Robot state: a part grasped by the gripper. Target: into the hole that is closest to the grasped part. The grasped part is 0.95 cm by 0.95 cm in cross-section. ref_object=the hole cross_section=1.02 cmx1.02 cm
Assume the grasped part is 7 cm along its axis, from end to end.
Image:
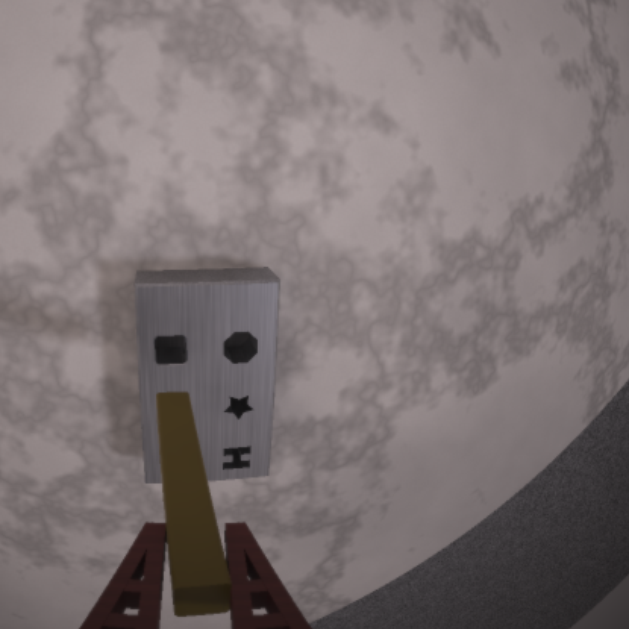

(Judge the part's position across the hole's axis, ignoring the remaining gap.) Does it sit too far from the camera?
Yes.
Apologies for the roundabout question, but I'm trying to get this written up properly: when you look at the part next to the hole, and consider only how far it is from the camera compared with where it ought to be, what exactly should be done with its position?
Move it closer to the camera
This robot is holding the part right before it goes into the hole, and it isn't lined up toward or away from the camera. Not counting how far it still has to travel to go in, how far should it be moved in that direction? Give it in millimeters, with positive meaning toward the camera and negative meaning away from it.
+8 mm
